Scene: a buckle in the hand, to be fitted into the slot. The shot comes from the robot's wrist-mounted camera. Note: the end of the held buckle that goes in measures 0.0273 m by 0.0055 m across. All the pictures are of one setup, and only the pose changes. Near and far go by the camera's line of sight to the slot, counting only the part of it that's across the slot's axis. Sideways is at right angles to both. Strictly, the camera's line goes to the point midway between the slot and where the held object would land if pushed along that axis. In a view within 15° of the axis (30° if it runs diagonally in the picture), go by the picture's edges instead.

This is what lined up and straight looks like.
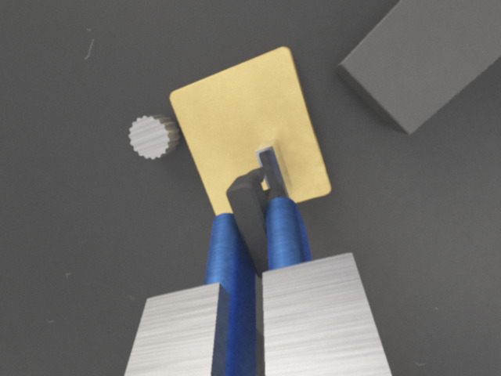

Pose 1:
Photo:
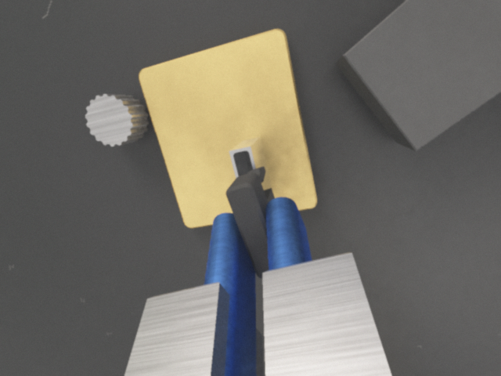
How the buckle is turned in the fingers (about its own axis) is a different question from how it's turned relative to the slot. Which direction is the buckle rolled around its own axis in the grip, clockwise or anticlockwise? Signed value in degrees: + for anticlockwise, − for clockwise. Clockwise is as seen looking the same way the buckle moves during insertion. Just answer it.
0.0
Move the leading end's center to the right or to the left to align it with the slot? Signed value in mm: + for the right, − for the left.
-9.1
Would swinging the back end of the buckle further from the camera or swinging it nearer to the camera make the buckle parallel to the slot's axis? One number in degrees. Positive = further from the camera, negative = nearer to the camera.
0.0
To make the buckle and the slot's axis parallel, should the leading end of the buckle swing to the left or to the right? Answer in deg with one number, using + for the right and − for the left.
0.0
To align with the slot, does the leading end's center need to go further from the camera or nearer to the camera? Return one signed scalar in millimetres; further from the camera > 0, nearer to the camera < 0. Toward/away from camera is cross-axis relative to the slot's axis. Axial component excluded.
-0.3
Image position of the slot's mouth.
(248, 184)

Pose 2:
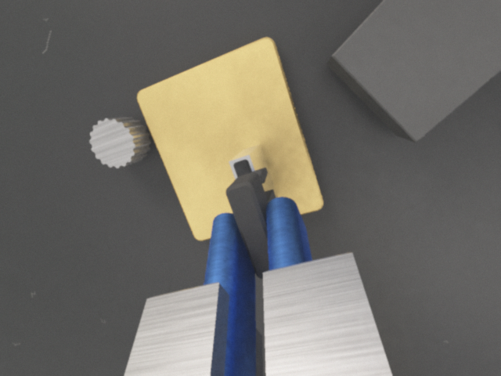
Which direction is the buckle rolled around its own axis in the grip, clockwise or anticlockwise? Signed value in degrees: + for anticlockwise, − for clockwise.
0.0
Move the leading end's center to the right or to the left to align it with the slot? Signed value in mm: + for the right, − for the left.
-7.6
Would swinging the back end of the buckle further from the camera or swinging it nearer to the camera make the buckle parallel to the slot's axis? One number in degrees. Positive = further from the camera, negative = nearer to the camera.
0.2
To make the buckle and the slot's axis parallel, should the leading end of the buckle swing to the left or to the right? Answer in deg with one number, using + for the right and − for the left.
-1.0
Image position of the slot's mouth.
(251, 192)

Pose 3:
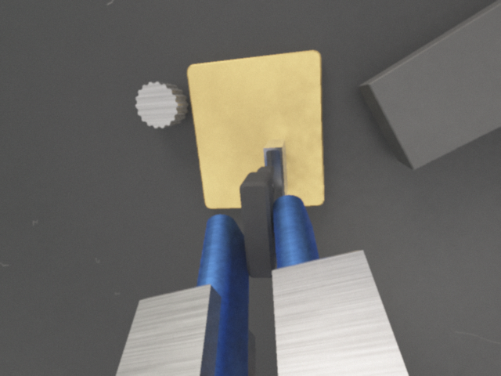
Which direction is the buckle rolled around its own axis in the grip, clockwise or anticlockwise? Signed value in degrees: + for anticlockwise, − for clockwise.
-14.5
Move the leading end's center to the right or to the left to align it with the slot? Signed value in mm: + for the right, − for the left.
0.1
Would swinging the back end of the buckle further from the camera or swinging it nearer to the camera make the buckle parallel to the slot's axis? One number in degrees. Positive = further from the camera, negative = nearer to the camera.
0.1
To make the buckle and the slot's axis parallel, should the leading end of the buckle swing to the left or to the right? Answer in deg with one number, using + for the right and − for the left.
0.0
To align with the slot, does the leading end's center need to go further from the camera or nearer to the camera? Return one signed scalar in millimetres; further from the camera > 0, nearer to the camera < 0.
0.2
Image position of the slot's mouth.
(274, 178)

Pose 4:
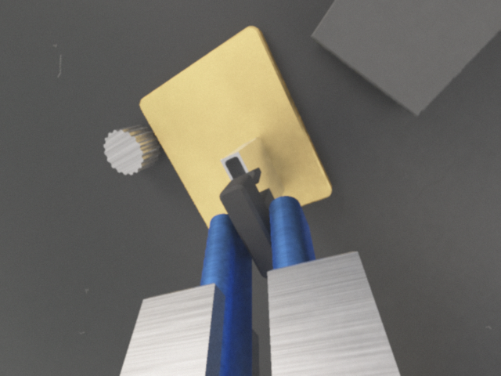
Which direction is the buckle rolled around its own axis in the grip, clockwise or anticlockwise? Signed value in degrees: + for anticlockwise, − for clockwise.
7.6
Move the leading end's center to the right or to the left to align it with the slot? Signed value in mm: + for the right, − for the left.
-9.4
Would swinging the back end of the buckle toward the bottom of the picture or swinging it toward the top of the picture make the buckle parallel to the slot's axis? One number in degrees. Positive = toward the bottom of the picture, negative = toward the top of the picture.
4.5
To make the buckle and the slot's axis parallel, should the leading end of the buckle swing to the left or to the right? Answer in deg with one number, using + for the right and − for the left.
7.8
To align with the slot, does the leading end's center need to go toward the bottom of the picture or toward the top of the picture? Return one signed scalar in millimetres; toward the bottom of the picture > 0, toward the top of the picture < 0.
-1.7
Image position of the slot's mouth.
(245, 188)

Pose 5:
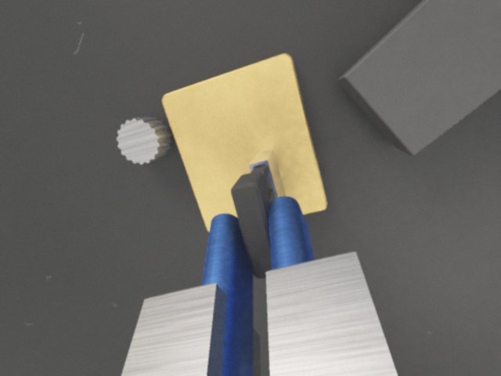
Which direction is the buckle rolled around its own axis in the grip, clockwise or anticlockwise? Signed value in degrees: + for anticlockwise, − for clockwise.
-5.4
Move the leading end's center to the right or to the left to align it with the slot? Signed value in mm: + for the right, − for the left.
-0.8
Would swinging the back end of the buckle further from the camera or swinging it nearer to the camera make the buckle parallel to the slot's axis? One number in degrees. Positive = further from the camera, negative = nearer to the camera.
0.0
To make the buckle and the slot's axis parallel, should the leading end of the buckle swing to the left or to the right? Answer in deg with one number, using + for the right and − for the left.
0.0
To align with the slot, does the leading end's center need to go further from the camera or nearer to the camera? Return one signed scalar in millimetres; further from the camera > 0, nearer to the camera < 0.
5.5
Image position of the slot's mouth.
(266, 193)

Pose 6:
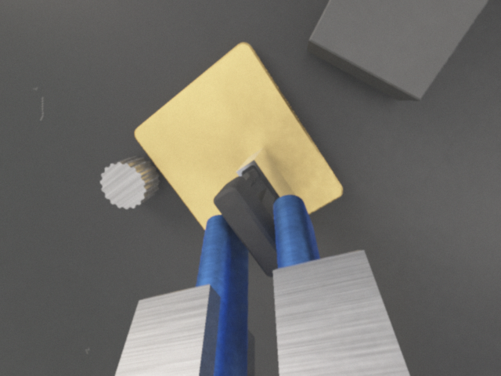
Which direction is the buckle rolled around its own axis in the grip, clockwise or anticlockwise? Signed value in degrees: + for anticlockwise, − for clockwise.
15.6
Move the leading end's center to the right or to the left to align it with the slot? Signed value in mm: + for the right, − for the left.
0.3
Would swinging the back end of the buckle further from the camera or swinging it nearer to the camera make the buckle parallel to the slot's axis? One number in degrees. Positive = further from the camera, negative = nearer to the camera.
-0.3
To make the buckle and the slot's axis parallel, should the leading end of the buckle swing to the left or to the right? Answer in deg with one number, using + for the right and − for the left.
-0.2
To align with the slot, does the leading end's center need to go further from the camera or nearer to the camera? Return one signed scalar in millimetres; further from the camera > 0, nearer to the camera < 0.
0.2
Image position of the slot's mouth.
(266, 196)

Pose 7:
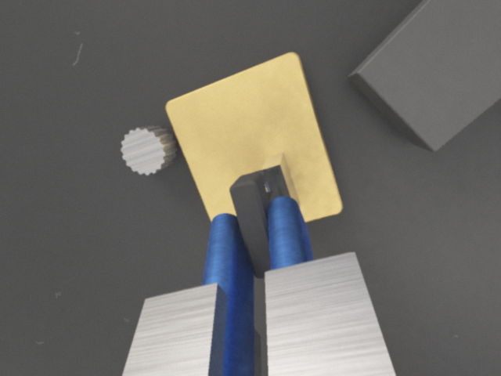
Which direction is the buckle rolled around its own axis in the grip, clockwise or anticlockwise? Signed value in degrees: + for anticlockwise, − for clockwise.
-3.7
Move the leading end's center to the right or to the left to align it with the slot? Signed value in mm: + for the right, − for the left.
5.3
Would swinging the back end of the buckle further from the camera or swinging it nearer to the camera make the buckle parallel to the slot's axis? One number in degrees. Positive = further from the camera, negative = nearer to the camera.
2.3
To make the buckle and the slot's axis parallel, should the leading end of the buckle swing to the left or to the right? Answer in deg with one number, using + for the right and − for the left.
-1.1
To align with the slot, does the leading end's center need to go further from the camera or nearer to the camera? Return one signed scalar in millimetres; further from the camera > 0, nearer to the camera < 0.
3.3
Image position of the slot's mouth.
(280, 199)
